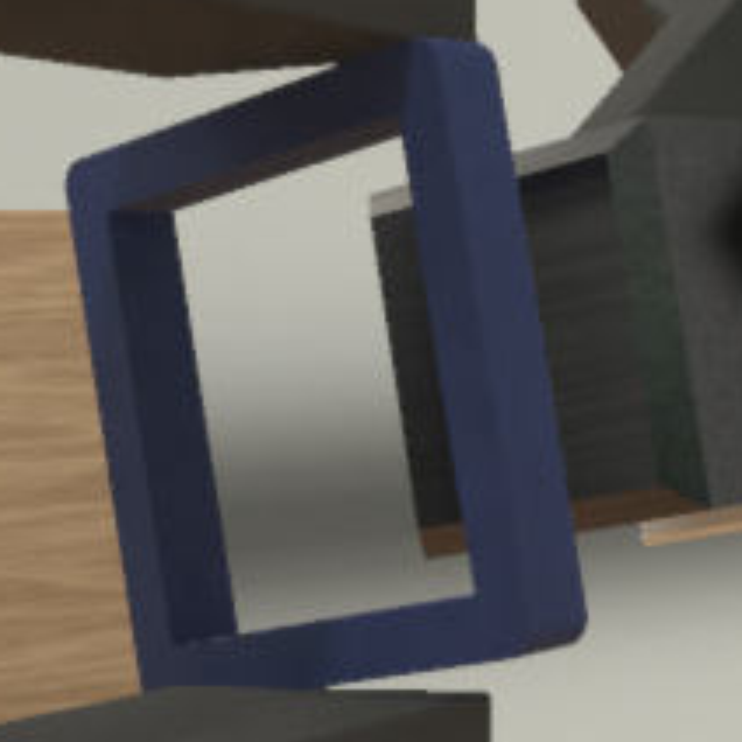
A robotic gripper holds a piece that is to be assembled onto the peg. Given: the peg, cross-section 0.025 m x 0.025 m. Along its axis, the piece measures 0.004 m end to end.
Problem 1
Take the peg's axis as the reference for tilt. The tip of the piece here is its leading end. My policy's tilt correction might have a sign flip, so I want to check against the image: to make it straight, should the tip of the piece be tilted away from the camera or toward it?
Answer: The tip should be tilted away from the camera.
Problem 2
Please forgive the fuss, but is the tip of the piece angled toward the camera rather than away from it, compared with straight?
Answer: Yes
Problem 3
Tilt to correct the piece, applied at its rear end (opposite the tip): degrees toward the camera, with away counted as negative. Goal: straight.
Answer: 2.6°
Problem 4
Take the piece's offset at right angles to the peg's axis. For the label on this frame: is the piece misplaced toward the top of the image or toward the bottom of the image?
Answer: Bottom
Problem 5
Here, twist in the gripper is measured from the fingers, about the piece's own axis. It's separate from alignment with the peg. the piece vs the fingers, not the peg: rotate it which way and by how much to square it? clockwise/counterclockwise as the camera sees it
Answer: clockwise, 8.4°
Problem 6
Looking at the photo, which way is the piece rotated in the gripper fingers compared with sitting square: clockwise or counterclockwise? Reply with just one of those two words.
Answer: counterclockwise
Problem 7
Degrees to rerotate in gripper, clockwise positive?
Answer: +8.4°
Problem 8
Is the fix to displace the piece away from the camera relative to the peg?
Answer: No
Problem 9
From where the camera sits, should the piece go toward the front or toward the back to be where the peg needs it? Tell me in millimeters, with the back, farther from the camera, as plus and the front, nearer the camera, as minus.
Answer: -1.2 mm
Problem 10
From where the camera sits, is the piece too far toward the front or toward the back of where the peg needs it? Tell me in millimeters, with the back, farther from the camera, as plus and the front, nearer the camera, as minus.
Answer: +1.2 mm
